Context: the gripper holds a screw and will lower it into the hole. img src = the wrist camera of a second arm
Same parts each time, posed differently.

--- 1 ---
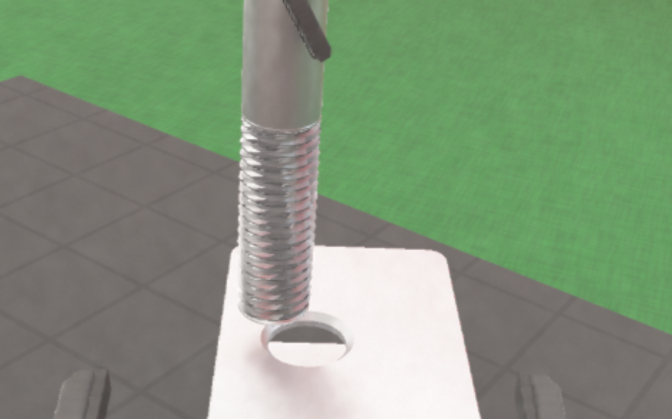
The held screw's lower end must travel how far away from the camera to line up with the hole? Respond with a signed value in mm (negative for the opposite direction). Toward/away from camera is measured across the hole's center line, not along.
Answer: -0.7
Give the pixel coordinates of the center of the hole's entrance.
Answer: [307, 337]
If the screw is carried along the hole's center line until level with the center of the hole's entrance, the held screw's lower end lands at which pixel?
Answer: [272, 334]
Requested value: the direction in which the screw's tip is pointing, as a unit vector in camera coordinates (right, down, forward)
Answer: [-0.09, 0.88, 0.46]

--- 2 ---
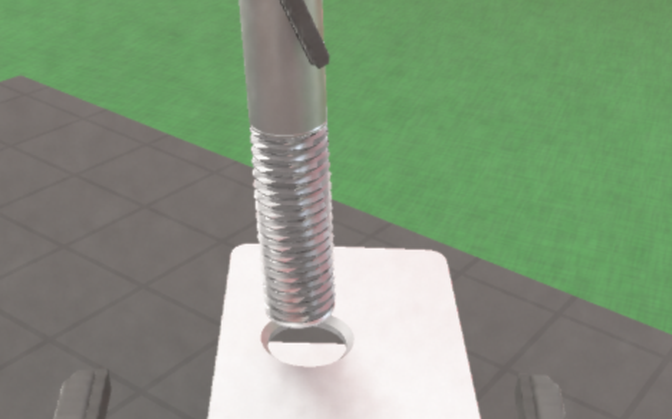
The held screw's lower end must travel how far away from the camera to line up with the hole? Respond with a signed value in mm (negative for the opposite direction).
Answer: -3.9
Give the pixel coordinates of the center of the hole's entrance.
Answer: [307, 337]
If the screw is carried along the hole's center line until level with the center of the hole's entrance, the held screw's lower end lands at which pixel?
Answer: [299, 328]
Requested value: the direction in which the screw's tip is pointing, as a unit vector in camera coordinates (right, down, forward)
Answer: [0.01, 0.89, 0.46]

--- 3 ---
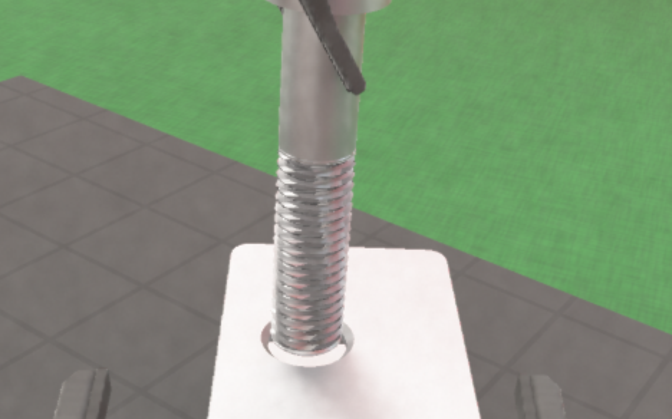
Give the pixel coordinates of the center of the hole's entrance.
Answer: [307, 337]
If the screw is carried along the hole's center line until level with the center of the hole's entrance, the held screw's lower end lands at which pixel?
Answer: [306, 337]
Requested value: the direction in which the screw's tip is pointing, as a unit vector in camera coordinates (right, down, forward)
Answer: [-0.08, 0.90, 0.42]

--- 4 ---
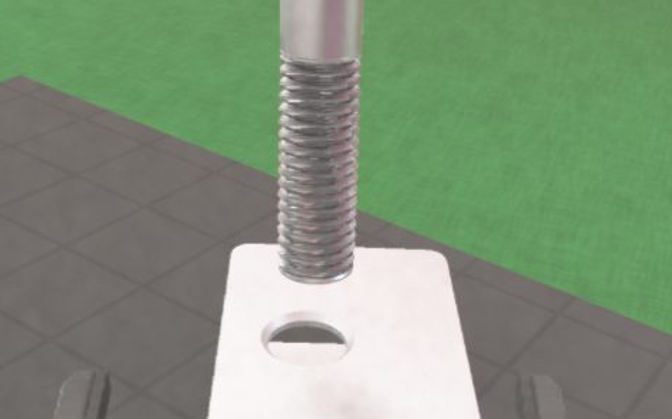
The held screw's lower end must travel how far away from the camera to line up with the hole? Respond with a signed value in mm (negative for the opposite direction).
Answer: +7.0
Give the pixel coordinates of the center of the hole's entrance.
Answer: [307, 337]
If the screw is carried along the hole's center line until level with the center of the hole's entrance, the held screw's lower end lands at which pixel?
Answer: [311, 353]
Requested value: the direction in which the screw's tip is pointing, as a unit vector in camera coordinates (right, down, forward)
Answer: [-0.05, 0.94, 0.34]
